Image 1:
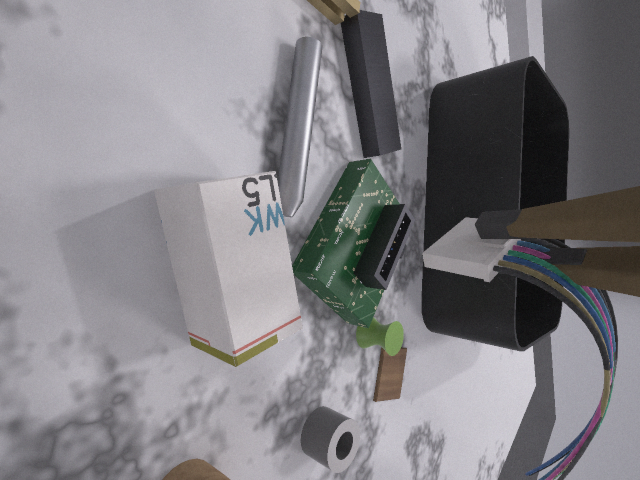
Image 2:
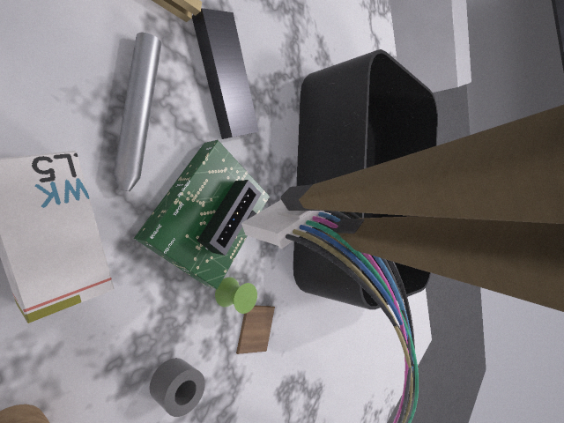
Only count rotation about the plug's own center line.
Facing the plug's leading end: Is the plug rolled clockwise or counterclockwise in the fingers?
counterclockwise
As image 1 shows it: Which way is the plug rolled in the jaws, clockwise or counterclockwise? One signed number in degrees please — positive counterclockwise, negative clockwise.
-14
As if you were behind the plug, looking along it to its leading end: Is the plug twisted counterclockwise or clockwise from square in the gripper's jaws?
clockwise
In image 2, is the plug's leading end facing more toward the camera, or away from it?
away
